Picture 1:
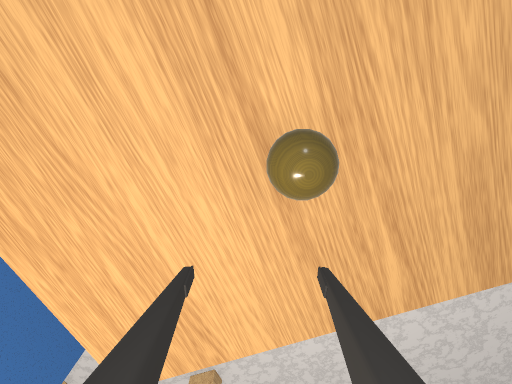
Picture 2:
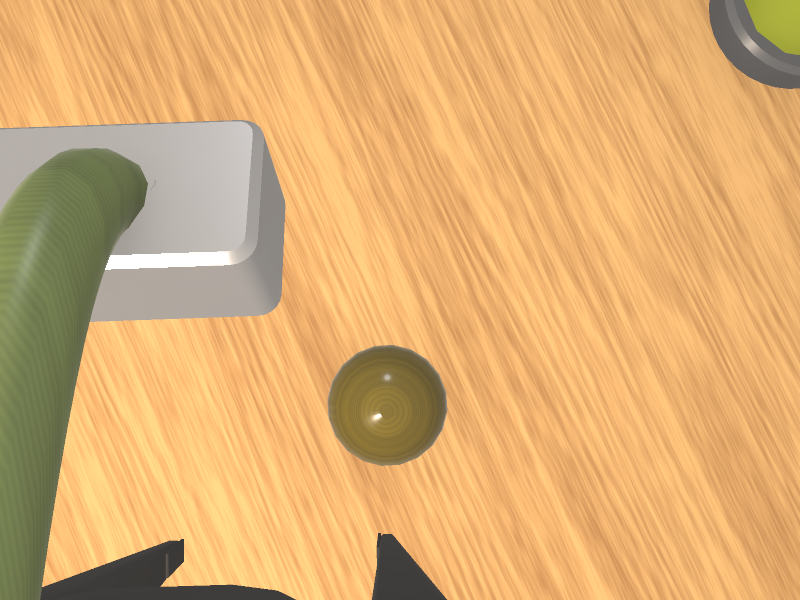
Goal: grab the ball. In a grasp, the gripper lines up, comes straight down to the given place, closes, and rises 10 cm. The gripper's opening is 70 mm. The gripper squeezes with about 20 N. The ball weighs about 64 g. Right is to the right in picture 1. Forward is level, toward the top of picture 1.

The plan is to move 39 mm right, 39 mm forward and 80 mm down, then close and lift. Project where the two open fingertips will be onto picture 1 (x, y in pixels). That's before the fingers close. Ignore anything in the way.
(260, 167) and (346, 168)

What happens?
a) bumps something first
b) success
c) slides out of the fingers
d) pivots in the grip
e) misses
b

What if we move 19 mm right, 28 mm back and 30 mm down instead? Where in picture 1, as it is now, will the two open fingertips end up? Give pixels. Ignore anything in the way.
(234, 275) and (330, 275)

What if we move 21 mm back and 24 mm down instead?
(205, 272) and (306, 273)

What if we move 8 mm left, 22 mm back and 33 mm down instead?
(197, 266) and (293, 267)

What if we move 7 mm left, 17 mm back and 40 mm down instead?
(199, 254) and (292, 254)
